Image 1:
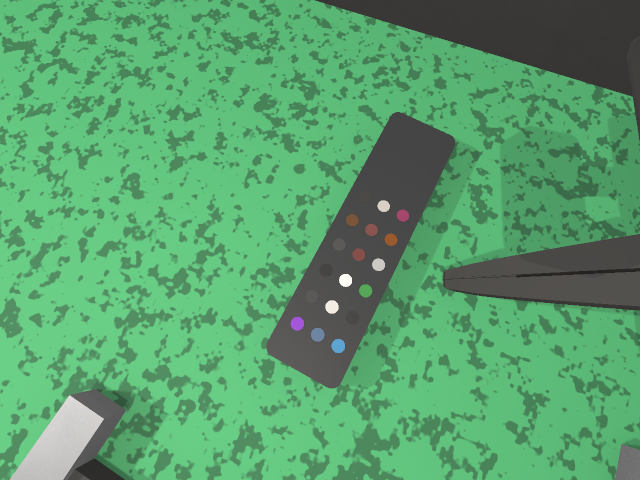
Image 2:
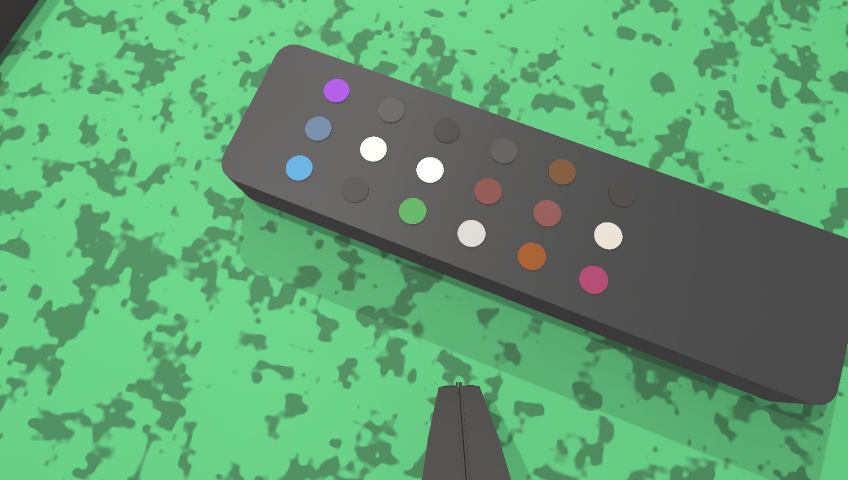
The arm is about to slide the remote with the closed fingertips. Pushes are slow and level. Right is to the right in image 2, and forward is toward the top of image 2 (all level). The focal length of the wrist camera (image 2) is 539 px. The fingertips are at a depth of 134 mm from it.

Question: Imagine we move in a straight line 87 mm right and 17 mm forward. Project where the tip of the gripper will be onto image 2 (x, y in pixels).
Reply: [800, 329]

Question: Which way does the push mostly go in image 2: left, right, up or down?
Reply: right

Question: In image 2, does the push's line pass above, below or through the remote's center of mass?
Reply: Below it

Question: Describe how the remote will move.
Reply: It slides, and turns counterclockwise by about 10° (seen from above).

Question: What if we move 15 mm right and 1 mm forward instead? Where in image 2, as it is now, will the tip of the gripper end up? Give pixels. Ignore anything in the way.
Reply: [520, 395]

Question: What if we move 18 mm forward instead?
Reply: [457, 326]

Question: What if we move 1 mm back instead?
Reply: [458, 402]

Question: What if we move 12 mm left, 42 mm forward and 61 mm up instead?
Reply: [394, 139]
